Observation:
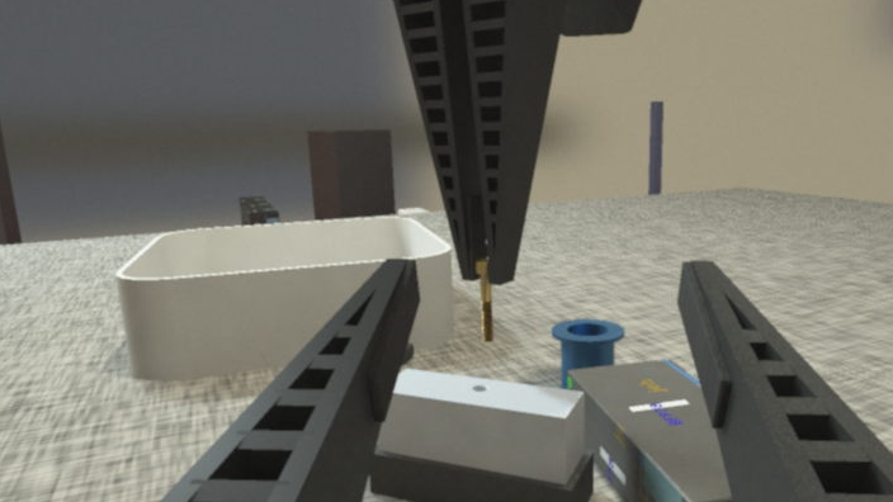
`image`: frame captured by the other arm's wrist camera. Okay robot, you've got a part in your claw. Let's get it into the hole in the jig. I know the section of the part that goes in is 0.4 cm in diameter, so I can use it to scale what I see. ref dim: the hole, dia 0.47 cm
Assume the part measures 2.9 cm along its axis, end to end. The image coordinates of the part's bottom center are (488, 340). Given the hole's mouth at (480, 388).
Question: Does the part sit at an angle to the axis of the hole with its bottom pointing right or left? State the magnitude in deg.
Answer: 0.8° right

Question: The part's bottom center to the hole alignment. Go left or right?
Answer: left

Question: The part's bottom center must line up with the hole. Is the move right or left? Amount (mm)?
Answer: 3.2 mm left

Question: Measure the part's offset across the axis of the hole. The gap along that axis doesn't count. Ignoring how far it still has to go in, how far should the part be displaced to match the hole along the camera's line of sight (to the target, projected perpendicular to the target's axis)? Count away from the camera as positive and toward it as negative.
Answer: -17.1 mm

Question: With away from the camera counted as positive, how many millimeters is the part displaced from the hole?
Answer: 17.1 mm

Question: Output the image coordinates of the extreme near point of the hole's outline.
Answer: (480, 391)

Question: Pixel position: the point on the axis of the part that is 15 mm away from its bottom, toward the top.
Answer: (486, 300)

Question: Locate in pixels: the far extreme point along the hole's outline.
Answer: (480, 385)

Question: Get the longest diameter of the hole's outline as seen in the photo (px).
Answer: 14

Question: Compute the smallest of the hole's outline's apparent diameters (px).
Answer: 5

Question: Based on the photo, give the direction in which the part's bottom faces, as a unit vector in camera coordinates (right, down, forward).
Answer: [0.03, 0.97, 0.22]

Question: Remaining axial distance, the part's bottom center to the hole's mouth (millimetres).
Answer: 11.0 mm

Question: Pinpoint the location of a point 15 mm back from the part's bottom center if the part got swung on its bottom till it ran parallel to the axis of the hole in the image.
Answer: (487, 300)

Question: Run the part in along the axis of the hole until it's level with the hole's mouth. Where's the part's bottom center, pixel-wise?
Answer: (489, 369)
